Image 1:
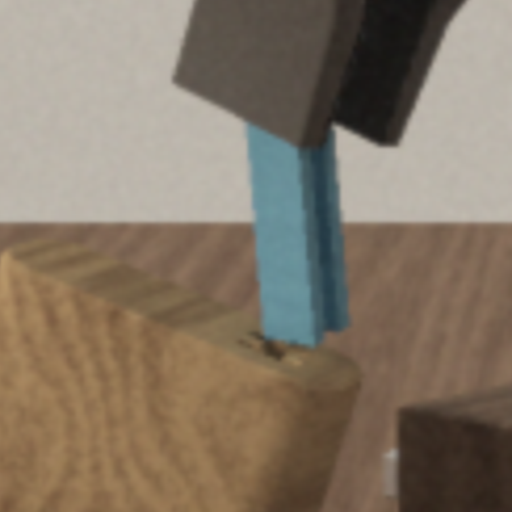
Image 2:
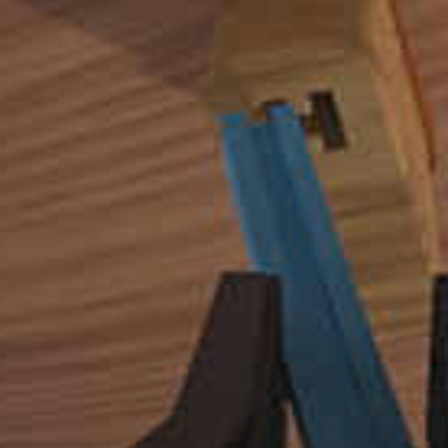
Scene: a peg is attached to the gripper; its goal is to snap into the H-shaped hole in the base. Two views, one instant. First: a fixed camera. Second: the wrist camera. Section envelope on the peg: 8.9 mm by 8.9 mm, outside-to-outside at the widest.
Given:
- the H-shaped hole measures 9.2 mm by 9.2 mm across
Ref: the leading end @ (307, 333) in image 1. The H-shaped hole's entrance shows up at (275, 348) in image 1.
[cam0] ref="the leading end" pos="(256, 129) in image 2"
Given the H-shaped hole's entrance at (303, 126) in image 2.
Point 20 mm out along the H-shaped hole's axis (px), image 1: (316, 218)
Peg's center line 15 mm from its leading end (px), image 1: (299, 235)
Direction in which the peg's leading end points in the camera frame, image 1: [0.09, 0.94, 0.32]
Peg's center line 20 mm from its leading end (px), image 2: (295, 261)
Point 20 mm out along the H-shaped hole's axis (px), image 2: (296, 229)
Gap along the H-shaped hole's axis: 2.3 mm
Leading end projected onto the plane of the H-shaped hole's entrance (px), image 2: (258, 119)
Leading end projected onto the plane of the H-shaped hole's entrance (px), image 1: (302, 348)

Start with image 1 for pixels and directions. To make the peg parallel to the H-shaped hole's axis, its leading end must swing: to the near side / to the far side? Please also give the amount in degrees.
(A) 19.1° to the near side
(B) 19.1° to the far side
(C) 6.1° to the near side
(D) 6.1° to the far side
C

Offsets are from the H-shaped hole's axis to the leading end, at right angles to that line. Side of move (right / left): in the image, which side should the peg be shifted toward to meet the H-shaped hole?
Left

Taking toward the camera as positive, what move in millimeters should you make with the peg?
4.2 mm

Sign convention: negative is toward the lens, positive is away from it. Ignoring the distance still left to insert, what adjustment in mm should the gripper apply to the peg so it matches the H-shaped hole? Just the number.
-4.2

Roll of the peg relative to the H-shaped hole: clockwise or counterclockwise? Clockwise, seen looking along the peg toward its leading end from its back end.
Clockwise

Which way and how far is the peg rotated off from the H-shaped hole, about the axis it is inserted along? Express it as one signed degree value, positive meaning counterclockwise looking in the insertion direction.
-13.2°

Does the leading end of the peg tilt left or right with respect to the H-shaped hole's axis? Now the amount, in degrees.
20.9° right

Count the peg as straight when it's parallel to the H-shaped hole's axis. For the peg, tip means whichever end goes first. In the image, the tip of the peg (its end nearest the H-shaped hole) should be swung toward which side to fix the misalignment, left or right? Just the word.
left

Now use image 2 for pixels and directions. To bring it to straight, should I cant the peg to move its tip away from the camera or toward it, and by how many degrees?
Tip away from the camera, 13.8°

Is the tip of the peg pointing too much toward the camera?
Yes
